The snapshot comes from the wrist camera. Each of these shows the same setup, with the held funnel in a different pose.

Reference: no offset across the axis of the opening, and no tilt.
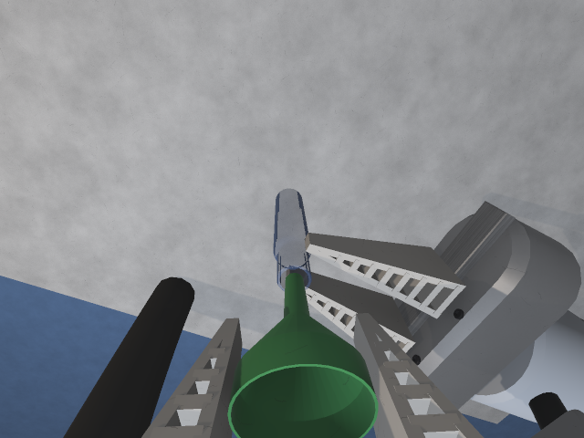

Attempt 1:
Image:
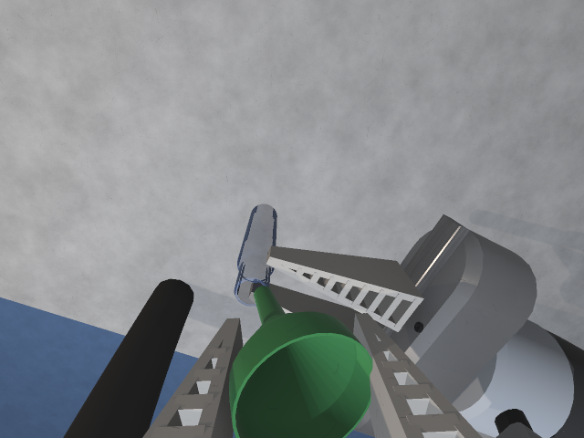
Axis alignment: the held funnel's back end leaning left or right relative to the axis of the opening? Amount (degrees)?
14° right

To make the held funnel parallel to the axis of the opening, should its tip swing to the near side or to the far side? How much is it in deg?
9° to the near side

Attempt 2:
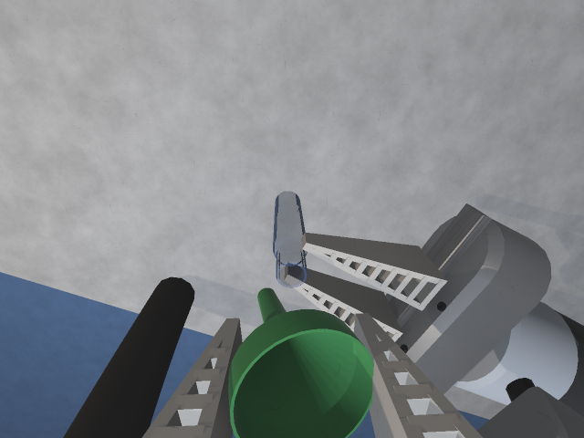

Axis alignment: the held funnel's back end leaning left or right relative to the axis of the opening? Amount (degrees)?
13° right

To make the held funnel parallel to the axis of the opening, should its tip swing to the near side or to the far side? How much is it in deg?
13° to the near side

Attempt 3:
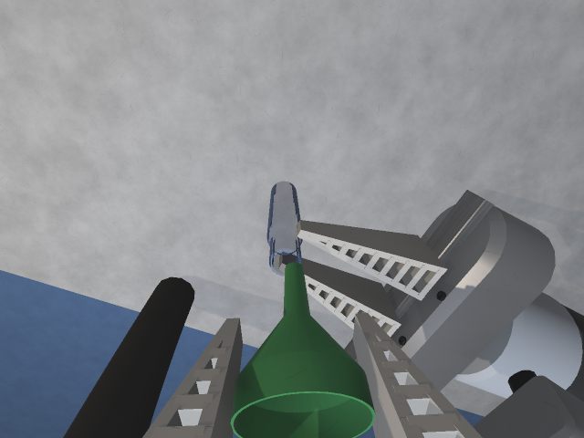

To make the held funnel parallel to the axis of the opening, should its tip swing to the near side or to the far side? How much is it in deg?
11° to the far side

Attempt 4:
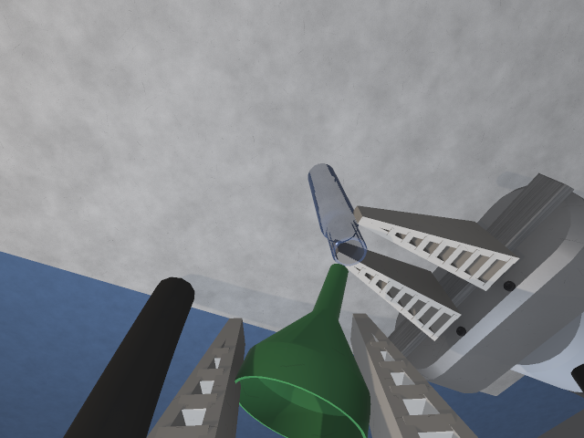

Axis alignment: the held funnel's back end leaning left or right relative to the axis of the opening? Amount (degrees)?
23° left

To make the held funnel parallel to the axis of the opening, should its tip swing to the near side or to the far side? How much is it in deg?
1° to the far side

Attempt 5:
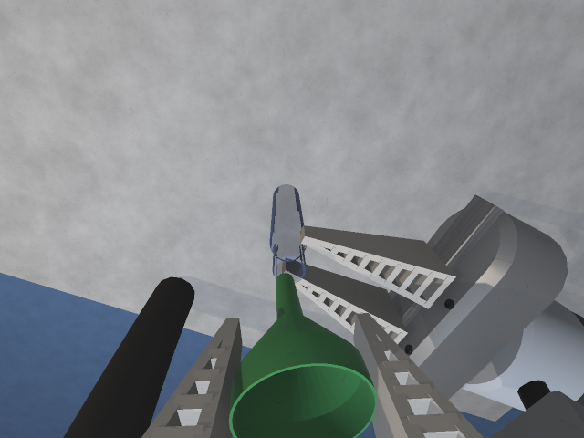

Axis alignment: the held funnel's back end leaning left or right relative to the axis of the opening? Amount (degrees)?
5° right

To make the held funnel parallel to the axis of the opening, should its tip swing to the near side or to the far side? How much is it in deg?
0°
